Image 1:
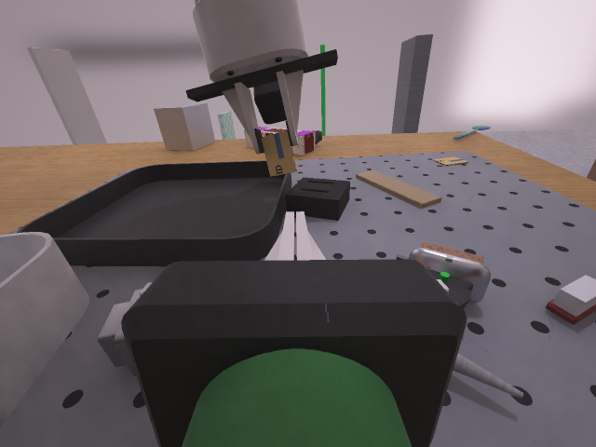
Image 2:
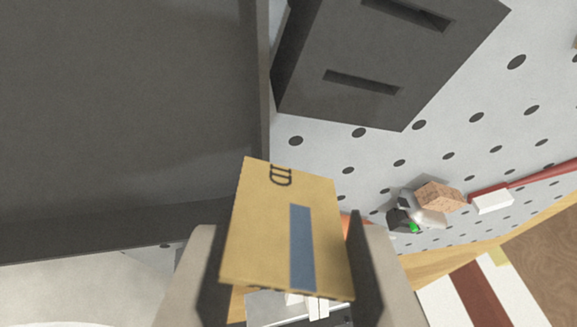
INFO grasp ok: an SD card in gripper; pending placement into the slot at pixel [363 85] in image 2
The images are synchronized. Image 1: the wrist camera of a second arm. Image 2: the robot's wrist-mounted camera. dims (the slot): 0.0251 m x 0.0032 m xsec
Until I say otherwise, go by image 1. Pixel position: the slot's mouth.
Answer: (314, 190)
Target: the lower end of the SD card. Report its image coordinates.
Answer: (283, 174)
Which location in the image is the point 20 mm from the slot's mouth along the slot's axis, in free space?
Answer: (313, 168)
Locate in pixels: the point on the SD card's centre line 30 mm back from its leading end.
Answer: (274, 136)
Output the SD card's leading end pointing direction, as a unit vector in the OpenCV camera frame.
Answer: [0.21, 0.95, 0.23]
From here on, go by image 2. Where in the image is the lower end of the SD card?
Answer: (289, 170)
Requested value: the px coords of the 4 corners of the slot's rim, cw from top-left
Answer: (327, 71), (401, 88), (394, 97), (322, 81)
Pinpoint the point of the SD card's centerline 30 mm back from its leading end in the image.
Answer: (289, 279)
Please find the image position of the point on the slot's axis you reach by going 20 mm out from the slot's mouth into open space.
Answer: (391, 136)
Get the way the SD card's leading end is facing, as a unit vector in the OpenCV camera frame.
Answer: [0.00, -0.62, 0.78]
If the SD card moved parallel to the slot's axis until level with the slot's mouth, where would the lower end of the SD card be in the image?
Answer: (278, 119)
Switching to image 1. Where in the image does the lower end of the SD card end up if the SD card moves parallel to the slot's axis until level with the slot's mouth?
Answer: (285, 195)
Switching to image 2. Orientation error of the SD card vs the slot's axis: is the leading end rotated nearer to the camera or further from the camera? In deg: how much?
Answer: further, 17.1°
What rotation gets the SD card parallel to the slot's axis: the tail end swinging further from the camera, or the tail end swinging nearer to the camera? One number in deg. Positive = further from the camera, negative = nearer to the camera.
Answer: +17.1
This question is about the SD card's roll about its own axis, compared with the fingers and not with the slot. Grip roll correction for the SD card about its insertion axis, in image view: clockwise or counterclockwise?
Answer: counterclockwise
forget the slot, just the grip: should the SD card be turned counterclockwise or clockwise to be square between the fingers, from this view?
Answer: counterclockwise
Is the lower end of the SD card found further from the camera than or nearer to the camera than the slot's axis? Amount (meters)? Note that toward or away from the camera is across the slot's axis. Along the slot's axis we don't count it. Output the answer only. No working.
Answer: further, 0.0003 m
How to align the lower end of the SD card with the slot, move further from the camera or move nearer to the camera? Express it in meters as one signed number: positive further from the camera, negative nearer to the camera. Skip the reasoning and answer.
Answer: -0.0003
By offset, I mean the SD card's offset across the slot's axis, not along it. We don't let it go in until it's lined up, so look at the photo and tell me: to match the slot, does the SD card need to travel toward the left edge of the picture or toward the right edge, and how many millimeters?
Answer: Toward the right edge, 26.4 mm
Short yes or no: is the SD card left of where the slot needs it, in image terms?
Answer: Yes
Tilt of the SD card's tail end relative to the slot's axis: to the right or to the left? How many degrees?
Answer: left, 3.9°
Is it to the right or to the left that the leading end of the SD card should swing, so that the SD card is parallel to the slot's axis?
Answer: left
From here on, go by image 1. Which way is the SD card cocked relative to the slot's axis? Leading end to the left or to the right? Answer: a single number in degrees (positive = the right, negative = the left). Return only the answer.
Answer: +8.8
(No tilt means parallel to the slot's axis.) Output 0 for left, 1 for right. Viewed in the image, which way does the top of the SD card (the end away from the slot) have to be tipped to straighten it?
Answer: 1
